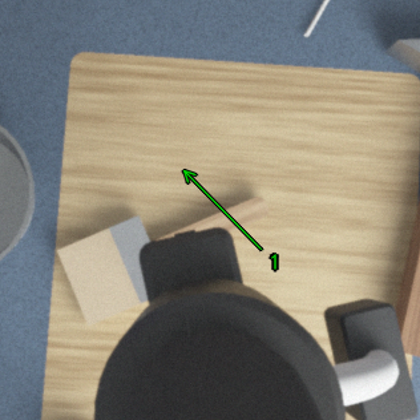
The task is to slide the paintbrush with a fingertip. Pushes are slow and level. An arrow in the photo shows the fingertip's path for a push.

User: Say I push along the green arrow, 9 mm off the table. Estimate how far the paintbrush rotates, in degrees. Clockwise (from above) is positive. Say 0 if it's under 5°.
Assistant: -38
